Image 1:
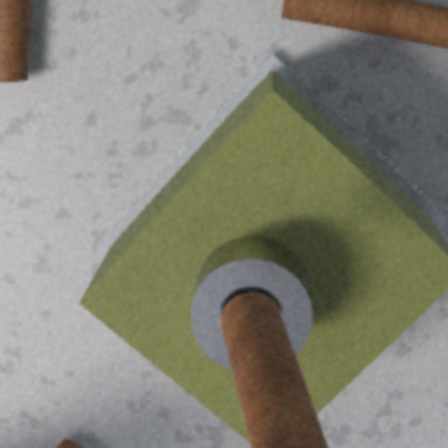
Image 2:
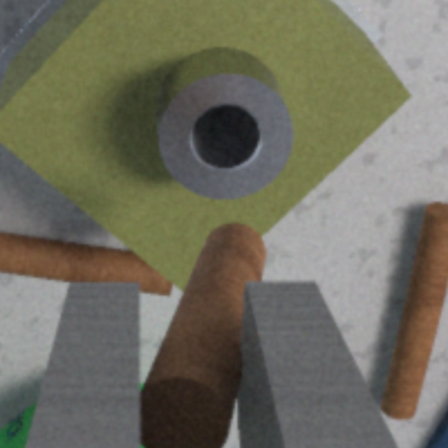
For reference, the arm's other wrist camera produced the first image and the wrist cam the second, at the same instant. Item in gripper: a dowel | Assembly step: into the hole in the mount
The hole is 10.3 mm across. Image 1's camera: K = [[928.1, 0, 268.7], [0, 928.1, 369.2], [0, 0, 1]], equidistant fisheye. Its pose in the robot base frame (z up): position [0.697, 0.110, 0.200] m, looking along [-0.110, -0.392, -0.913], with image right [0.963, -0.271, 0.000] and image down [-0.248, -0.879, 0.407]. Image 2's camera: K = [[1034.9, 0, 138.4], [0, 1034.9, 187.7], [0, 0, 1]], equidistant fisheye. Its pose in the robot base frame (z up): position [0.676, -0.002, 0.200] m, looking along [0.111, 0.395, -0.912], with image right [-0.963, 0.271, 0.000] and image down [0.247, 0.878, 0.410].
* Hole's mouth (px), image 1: [251, 317]
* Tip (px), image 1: [250, 318]
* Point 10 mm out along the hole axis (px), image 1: [250, 339]
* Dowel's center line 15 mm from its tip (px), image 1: [268, 379]
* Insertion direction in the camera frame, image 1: [0.00, -0.41, 0.91]
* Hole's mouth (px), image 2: [226, 138]
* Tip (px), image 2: [234, 253]
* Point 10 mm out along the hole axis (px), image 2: [231, 163]
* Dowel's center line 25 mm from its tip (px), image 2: [215, 316]
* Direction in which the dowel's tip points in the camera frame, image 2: [0.18, -0.22, 0.96]
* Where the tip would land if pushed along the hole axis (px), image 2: [222, 187]
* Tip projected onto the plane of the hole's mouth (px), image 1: [252, 271]

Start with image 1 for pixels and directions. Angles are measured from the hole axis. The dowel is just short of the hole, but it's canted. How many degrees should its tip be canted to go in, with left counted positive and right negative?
-10.7°

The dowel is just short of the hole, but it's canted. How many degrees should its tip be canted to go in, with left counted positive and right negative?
-10.7°

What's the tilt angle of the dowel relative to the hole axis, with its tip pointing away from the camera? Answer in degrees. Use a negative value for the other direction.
-10.7

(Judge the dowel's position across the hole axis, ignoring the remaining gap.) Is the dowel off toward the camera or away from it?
toward

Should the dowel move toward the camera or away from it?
away

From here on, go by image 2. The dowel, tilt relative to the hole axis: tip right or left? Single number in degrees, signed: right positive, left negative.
7.6

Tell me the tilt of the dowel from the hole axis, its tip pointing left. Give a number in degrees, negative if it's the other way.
-7.6
